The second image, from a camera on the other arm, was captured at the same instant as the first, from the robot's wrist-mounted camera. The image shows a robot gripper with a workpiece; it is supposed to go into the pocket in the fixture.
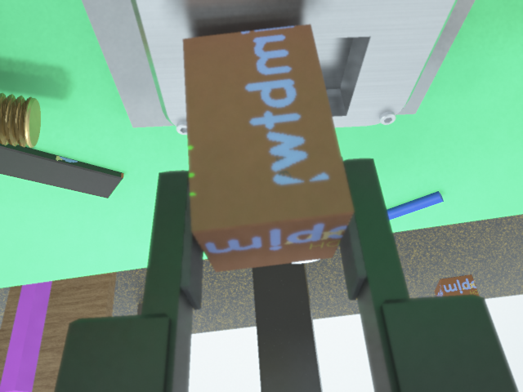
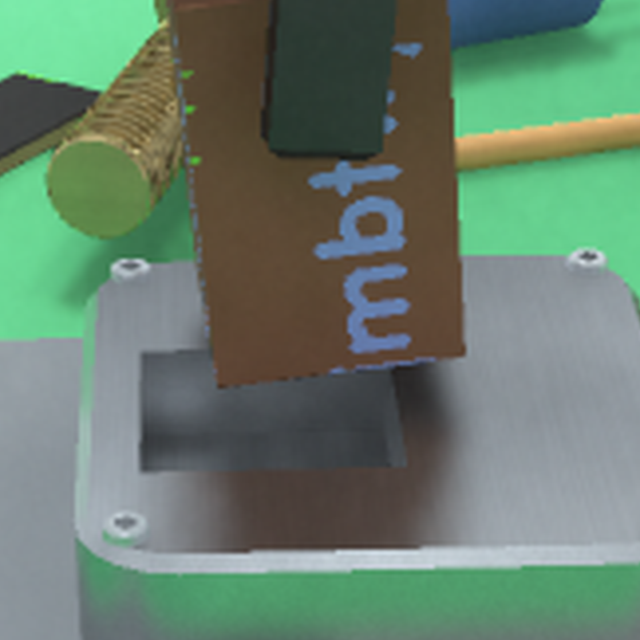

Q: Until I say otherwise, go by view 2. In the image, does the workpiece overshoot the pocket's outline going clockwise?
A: No.
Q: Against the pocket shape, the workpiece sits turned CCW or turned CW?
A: CCW
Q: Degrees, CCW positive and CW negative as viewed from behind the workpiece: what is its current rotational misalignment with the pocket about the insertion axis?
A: 4°
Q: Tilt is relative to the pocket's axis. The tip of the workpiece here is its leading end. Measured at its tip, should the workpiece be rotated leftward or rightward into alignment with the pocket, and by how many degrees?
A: Leftward, 5°
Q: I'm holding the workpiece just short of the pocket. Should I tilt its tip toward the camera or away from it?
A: Toward the camera.
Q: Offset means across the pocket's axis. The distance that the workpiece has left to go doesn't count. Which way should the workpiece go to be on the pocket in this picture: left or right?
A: left
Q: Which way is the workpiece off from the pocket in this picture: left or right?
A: right
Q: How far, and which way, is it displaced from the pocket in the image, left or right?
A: 6.5 mm right
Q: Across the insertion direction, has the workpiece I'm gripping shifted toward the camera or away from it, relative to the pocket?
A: It has shifted away from the camera.
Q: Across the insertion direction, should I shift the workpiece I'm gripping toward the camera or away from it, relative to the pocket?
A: I should shift it toward the camera.
